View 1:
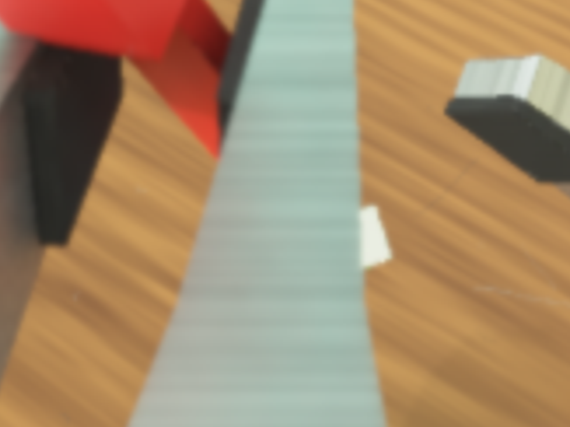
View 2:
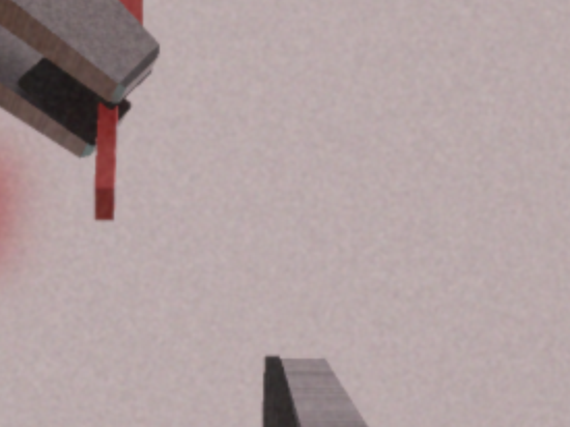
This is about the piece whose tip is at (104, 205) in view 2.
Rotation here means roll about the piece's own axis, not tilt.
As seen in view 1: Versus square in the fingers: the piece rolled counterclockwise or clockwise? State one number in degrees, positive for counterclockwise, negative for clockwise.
-16
